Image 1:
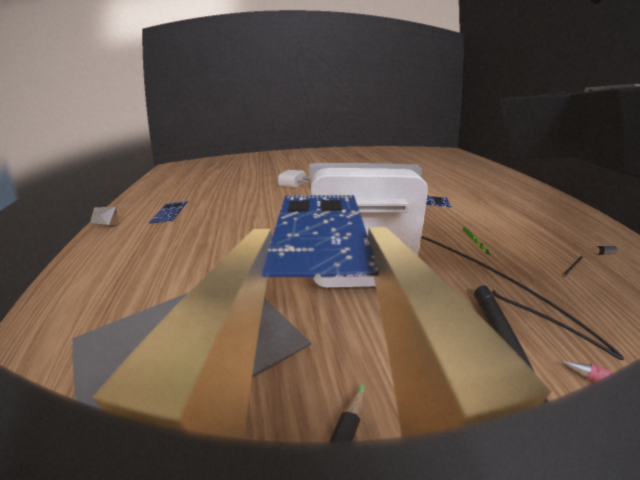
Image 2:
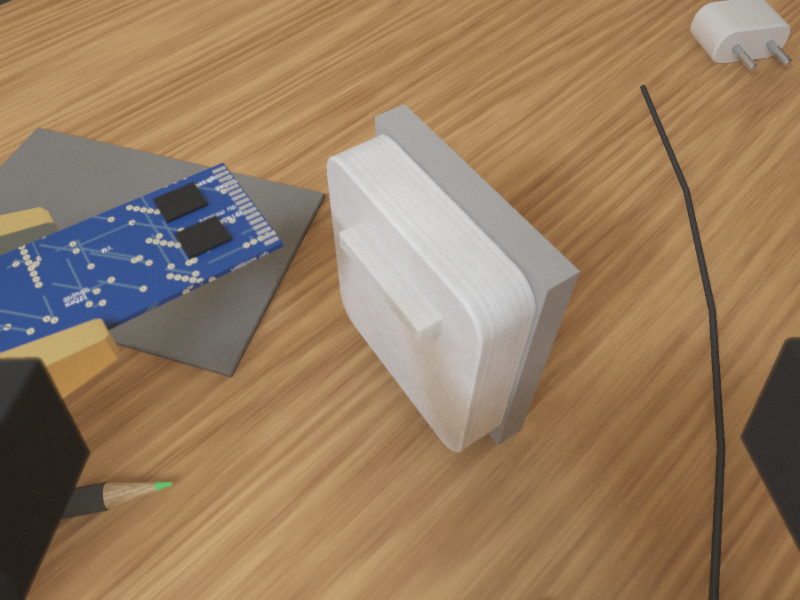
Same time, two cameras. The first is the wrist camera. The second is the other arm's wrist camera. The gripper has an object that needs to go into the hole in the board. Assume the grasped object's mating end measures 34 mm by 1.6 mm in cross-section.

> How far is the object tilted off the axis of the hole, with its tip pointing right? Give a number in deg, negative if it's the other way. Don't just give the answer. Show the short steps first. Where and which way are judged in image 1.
Tip at [319, 196]
50 mm back along its center line: [320, 246]
If it were straight, that would be at [320, 246]
The difference has a component of 0.0 px right
At about 2.95 px/mm, that's 0.0 / 2.95 = 0.0 mm
Its rear end leans asin(0.0 / 50) = 0° that way
So: 0
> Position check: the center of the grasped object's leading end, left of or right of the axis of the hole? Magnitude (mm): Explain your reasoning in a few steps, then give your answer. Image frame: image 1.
Tip at [319, 196], hole at [376, 207]
Gap along the axis ≈ 17.3 mm
Pushed straight in, it lands at [319, 186]
Its miss has a component of 48.8 px left
Scale that way ≈ 1.8 px/mm
Offset = 48.8 / 1.8 = 27.1 mm
So: 27.1 mm left
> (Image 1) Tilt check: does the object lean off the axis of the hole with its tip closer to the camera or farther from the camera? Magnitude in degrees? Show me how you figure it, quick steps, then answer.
Tip at [319, 196]
50 mm back along its center line: [320, 246]
If it were straight, that would be at [320, 246]
The difference has a component of 0.0 px farther from the camera
At about 2.63 px/mm, that's 0.0 / 2.63 = 0.0 mm
Its rear end leans asin(0.0 / 50) = 0° that way
So: 0°
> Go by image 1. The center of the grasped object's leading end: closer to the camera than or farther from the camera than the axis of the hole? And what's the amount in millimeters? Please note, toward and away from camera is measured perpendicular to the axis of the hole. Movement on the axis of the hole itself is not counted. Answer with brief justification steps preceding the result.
Image 1: tip at [319, 196], hole at [376, 207]
Image 2: tip at [252, 202], hole at [376, 286]
Let g be the gap along the axis, d the offset away from image 1's camera, and s the offset to the right in image 1
s ≈ -27.1 mm
In image 1 it looks -17.1 mm out along the axis: 0.41 g + 0.89 d + 0.18 s = -17.1
In image 2 it looks 18.3 mm out along the axis: 0.95 g + 0.2 d - 0.23 s = 18.3
Solving: g = 17.3 mm, d = -21.7 mm
So: 21.7 mm closer
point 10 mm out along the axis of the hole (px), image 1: [379, 214]
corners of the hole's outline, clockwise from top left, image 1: [345, 205], [405, 206], [405, 209], [345, 209]
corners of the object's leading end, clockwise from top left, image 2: [223, 162], [283, 242], [283, 246], [224, 166]
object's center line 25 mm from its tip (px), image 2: [160, 243]
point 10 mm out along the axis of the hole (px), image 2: [343, 303]
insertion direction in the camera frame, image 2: [0.83, -0.45, 0.33]
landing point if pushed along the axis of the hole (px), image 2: [310, 176]
